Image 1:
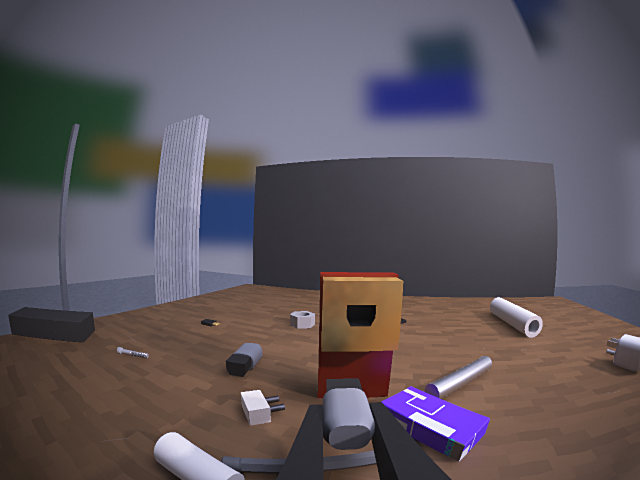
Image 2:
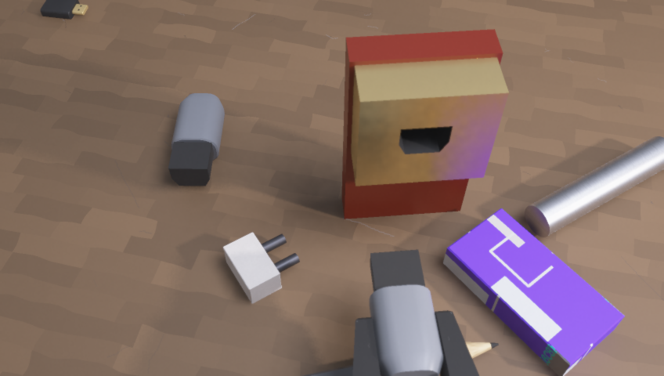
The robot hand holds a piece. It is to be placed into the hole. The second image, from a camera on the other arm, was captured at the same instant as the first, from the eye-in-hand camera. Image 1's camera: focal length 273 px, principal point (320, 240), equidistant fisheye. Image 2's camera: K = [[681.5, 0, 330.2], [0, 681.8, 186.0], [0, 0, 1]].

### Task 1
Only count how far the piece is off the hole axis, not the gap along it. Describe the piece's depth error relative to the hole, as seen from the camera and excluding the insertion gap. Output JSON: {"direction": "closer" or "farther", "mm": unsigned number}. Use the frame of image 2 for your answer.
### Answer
{"direction": "farther", "mm": 34.6}
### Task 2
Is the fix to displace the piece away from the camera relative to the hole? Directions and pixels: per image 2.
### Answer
No
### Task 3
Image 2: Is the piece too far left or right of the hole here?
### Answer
left
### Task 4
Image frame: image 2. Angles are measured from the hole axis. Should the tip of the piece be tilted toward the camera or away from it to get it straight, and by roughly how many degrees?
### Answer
Toward the camera, 5°
